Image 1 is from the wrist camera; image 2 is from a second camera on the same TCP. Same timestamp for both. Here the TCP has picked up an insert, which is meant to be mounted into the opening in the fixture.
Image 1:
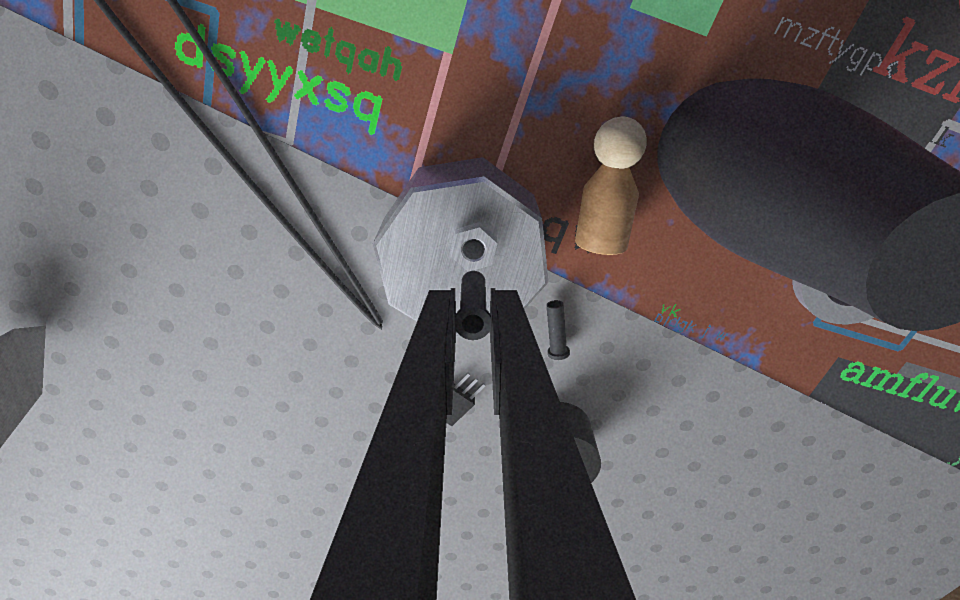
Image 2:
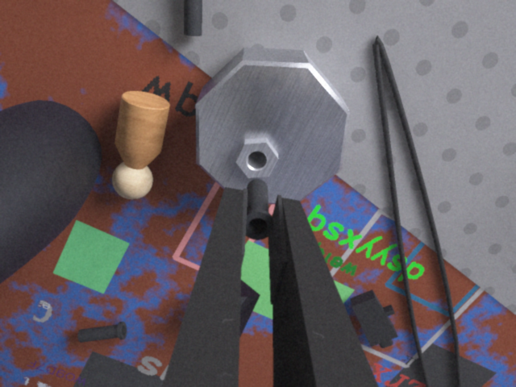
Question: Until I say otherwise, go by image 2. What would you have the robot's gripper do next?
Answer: It's lined up and straight, so push it straight in.
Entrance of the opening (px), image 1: [473, 250]
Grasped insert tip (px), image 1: [473, 281]
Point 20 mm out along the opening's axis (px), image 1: [473, 272]
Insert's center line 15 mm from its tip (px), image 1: [473, 303]
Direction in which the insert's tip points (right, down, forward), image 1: [0.01, -0.45, 0.89]
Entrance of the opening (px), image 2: [257, 160]
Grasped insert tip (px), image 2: [257, 188]
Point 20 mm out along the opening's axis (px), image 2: [257, 180]
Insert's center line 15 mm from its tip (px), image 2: [257, 207]
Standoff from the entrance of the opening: 26.8 mm
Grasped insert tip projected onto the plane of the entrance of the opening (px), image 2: [257, 160]
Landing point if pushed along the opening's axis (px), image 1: [473, 250]
